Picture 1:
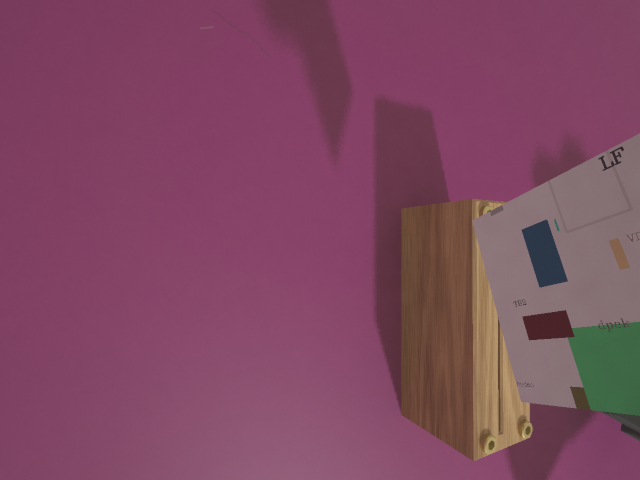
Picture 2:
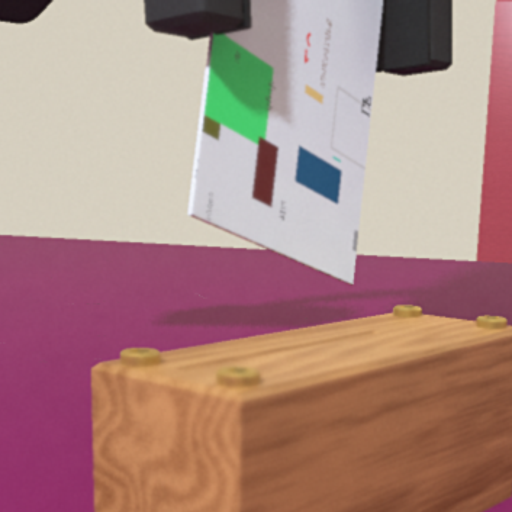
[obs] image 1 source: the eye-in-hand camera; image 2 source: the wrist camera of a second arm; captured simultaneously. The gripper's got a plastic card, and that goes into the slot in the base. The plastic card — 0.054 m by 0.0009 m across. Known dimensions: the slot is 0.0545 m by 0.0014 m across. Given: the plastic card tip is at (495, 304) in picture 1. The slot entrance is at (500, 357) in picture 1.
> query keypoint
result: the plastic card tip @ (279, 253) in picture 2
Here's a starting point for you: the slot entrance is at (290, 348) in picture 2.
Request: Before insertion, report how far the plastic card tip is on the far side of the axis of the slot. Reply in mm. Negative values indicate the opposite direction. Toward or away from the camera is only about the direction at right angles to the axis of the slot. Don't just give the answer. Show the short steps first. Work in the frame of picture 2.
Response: Picture 2: tip at (279, 253), slot at (290, 348)
Picture 1: tip at (495, 304), slot at (500, 357)
Let g be the gap along the axis, d the offset away from picture 2's camera, and s the offset to the right in picture 2
s ≈ -2.7 mm
In picture 2 it looks 19.4 mm out along the axis: 0.98 g + 0.18 d = 19.4
In picture 1 it looks -4.1 mm out along the axis: 0.83 g - 0.47 d + 0.29 s = -4.1
Solving: g = 14.0 mm, d = 31.7 mm
Answer: 31.7
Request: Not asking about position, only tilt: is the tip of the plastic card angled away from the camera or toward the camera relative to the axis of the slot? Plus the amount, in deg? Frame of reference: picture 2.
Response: toward, 19°
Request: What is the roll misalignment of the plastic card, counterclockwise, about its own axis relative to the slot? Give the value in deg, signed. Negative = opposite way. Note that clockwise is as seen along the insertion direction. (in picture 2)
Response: 0
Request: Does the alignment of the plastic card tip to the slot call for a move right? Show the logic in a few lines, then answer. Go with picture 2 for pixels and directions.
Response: Tip at (279, 253), slot at (290, 348)
Gap along the axis ≈ 13.9 mm
Pushed straight in, it lands at (277, 320)
Its miss has a component of 14.0 px left
Scale that way ≈ 5.13 px/mm
Offset = 14.0 / 5.13 = 2.7 mm
Answer: yes
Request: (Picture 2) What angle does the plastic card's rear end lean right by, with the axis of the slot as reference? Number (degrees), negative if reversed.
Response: 5
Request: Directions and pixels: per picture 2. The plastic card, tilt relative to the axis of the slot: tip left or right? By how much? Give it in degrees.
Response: left, 5°
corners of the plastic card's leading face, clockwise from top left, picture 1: (472, 224), (474, 224), (521, 395), (519, 396)
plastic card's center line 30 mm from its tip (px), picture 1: (598, 283)
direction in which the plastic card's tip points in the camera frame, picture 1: [-0.32, 0.32, 0.89]
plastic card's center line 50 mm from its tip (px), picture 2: (305, 22)
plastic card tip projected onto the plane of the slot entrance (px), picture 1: (457, 298)
